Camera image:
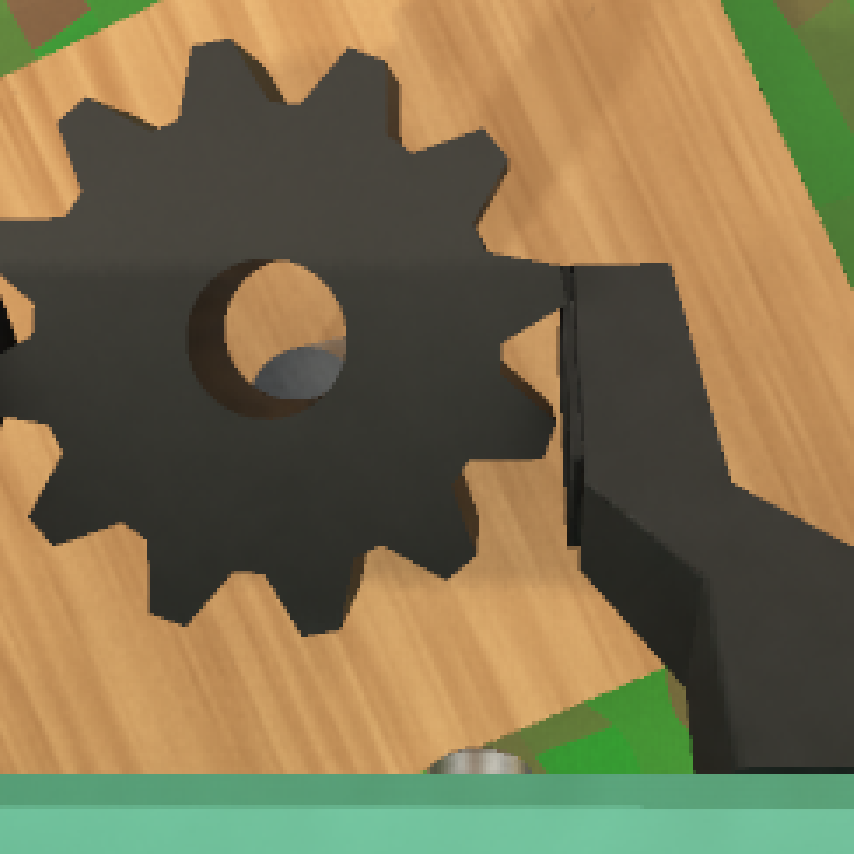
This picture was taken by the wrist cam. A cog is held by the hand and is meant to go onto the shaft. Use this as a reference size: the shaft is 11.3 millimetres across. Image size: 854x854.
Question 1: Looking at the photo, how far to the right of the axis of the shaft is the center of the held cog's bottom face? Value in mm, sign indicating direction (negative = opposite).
1.1
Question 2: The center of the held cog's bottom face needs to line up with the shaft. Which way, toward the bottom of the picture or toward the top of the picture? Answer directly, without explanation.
down
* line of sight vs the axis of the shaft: 12.3°
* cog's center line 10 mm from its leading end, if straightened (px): (270, 333)
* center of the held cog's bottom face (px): (295, 329)
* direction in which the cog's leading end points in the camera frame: [0.02, -0.02, 1.00]
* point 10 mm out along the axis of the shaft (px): (284, 417)
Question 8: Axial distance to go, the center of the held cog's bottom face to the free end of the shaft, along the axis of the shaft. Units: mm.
Hard to tell from nearly end-on: roughly 4 to 18 mm. A side view would settle it.
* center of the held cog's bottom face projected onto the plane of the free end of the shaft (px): (318, 325)
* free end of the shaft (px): (306, 406)
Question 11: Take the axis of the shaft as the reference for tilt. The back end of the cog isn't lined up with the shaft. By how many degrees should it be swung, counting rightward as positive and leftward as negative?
-2.4°
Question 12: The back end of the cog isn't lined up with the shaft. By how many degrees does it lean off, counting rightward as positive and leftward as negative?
+2.4°
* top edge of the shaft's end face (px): (306, 347)
